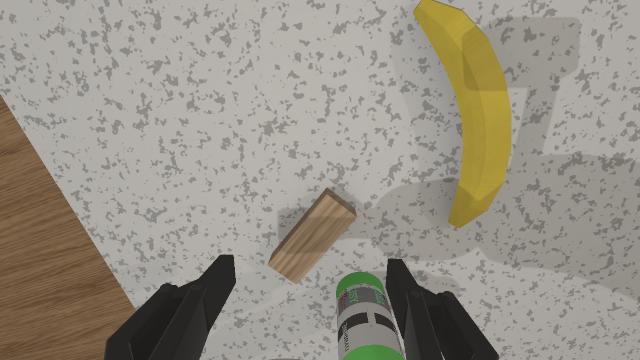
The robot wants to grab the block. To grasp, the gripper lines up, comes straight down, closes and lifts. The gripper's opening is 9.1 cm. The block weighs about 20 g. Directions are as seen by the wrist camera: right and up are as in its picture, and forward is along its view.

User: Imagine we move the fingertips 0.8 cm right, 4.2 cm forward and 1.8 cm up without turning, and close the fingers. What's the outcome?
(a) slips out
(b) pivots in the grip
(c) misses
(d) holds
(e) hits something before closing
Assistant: d

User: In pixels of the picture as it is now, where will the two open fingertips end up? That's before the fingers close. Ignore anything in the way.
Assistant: (262, 227) and (382, 229)

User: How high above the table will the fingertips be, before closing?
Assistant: 0.6 cm
